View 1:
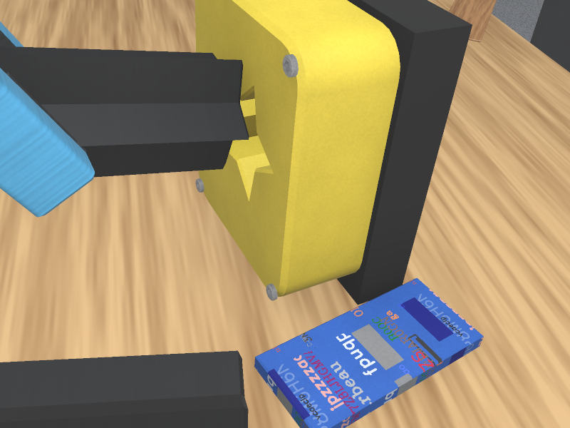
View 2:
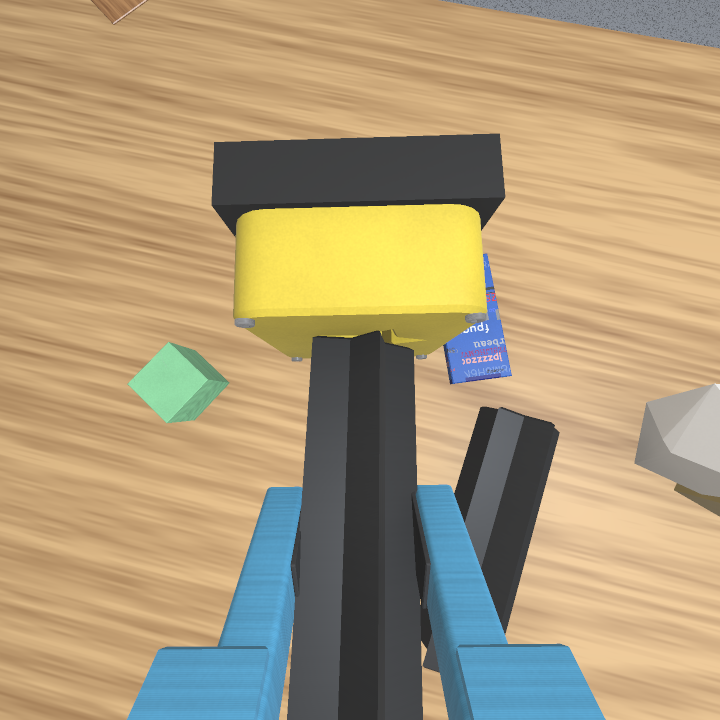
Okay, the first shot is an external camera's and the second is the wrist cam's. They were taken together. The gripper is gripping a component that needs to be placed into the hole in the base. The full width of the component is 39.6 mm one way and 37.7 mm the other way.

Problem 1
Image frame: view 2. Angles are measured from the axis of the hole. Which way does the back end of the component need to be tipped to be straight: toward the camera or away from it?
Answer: The back end needs to be tipped away from the camera.
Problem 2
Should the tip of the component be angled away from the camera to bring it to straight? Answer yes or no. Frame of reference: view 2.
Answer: no
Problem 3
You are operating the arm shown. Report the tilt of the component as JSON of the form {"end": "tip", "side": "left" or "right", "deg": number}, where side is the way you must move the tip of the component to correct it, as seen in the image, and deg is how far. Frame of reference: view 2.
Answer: {"end": "tip", "side": "left", "deg": 2.3}
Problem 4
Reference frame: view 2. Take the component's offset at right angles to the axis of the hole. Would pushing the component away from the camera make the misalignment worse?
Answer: No
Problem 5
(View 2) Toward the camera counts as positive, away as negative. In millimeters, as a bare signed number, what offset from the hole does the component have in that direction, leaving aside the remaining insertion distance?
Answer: 9.4
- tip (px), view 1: (227, 108)
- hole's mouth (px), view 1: (242, 136)
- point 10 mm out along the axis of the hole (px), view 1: (214, 142)
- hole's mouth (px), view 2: (369, 341)
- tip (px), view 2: (360, 346)
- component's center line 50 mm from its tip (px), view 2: (356, 483)
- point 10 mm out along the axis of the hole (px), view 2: (370, 365)
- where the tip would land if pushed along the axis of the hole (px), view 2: (359, 337)
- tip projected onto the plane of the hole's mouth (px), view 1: (237, 106)
